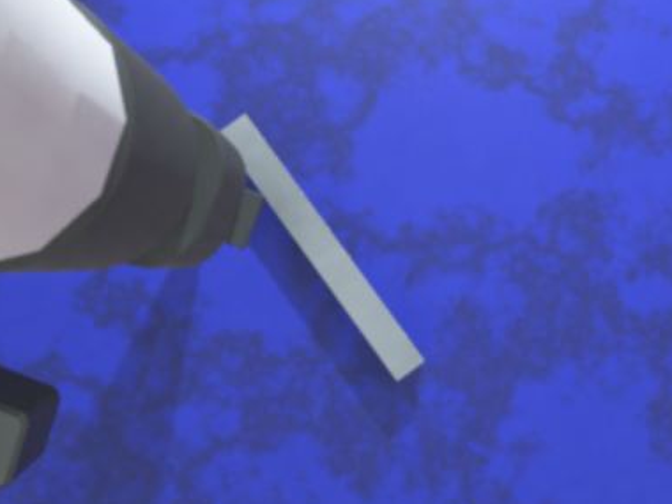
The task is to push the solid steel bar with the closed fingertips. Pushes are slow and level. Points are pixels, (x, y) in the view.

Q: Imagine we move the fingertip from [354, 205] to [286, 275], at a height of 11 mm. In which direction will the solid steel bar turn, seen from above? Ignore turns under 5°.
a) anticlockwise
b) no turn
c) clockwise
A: a
